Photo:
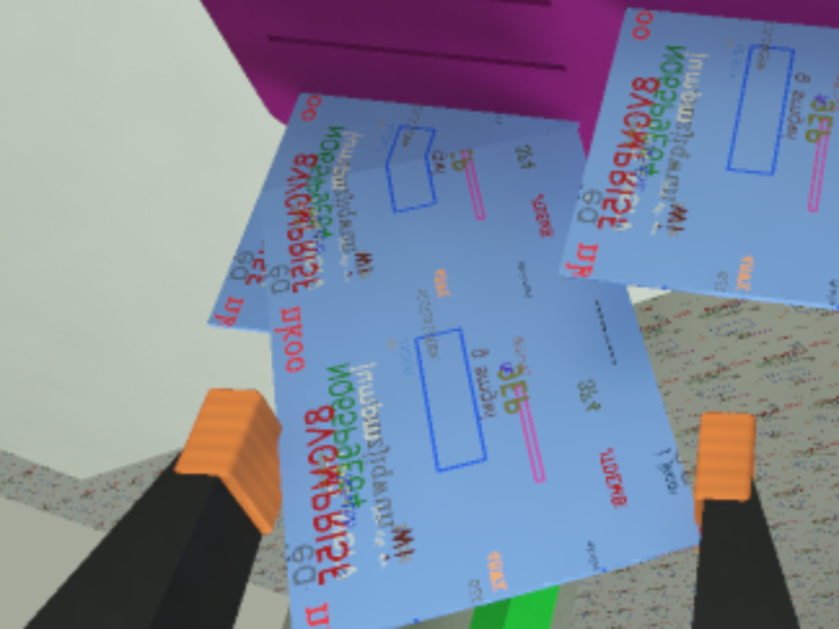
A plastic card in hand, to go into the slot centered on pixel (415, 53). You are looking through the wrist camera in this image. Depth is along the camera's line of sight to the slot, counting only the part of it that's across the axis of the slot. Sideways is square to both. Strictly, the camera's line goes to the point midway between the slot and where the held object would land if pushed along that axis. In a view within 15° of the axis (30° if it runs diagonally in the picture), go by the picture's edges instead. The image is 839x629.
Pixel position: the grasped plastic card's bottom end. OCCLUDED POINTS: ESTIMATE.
(422, 160)

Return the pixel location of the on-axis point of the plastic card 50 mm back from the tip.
(465, 384)

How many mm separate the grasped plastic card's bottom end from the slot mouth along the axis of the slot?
20.8 mm

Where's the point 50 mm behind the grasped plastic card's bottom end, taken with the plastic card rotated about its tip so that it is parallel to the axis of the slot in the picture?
(335, 418)

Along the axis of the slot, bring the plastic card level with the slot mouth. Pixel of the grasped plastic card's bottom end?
(452, 68)

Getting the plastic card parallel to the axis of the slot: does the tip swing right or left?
right

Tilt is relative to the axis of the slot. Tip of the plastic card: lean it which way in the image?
Right

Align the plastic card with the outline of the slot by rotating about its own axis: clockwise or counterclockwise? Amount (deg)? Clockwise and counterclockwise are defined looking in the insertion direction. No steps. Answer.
counterclockwise, 0.6 degrees

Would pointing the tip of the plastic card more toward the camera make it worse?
No

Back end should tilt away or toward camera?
away
